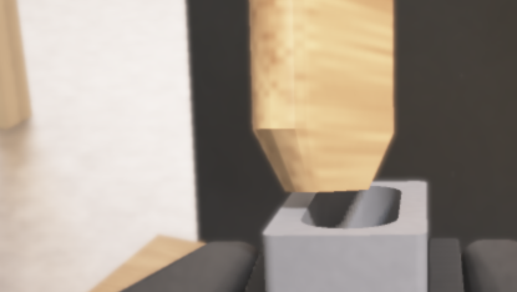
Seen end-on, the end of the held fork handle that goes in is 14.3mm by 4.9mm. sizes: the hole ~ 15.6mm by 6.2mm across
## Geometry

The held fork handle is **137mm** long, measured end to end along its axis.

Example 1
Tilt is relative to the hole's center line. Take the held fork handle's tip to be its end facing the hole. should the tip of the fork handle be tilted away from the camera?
yes
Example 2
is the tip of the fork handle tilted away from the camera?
no
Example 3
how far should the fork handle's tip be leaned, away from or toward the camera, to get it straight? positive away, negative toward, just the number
+8°
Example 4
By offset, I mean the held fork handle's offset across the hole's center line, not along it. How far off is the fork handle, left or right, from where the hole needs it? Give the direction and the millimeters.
1.8 mm left
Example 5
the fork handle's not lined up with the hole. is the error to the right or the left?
to the left
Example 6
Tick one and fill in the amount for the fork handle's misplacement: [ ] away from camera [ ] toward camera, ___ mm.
Away from camera, 1.6 mm
